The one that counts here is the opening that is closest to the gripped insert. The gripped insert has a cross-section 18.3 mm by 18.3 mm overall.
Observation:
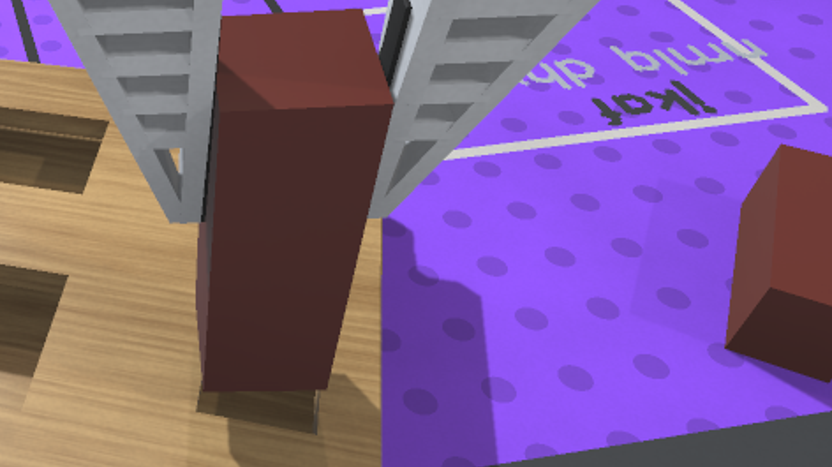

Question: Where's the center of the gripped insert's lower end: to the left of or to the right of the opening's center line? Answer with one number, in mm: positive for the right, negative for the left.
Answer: -1.6

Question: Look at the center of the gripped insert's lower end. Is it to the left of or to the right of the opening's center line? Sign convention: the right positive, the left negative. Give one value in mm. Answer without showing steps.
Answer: -1.6

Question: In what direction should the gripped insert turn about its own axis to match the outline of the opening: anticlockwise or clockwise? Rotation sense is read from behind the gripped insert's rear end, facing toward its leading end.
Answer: Clockwise

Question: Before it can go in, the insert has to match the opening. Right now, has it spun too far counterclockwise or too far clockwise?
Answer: counterclockwise

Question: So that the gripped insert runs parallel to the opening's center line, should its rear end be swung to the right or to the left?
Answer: Right

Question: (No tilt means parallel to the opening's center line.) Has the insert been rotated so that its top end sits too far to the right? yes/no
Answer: no

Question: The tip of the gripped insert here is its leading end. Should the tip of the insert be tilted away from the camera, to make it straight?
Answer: No

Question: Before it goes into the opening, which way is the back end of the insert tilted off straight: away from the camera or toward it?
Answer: The back end is tilted 5° toward the camera.

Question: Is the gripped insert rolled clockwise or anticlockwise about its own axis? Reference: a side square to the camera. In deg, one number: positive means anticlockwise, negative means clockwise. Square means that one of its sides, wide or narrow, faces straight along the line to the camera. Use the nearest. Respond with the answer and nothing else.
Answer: 12

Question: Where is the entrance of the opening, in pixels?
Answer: [261, 377]

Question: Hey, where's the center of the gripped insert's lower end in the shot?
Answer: [257, 342]

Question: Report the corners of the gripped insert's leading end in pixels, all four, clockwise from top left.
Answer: [195, 299], [308, 296], [326, 390], [203, 392]

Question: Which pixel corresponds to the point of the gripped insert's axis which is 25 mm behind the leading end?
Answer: [271, 232]

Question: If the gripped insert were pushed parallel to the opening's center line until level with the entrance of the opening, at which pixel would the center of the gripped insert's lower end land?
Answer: [251, 373]
